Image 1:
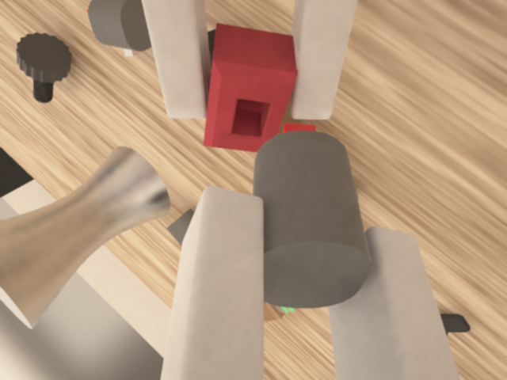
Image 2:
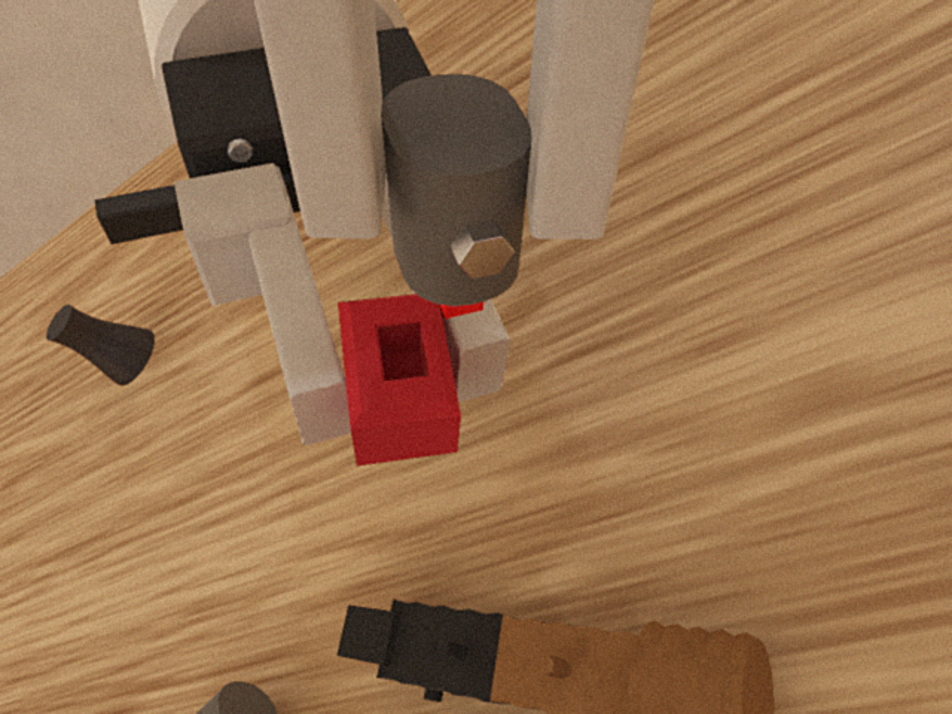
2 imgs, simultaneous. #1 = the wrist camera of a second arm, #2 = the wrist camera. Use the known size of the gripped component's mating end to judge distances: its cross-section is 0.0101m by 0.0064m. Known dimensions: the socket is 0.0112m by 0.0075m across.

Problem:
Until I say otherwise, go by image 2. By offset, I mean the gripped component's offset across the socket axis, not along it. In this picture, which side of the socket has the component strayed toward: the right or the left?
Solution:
It has strayed toward the right.
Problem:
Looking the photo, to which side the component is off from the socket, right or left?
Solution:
Right
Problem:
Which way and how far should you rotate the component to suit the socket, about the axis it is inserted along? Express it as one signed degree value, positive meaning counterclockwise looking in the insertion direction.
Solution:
-7.2°
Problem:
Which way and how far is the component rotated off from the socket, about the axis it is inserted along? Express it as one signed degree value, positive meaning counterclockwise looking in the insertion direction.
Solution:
+7.2°
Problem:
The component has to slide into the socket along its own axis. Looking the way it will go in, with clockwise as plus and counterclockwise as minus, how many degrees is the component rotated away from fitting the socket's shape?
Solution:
-7.2°
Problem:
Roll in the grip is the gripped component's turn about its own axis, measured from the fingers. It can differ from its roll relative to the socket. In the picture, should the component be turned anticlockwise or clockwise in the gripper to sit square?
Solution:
clockwise
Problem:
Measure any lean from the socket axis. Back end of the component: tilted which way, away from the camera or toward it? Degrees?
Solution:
Away from the camera, 4.5°
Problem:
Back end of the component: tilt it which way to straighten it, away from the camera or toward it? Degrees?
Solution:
Toward the camera, 4.5°
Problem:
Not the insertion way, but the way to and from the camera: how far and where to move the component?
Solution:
5.5 mm closer to the camera
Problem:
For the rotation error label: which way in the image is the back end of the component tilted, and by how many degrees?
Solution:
Left, 2.5°
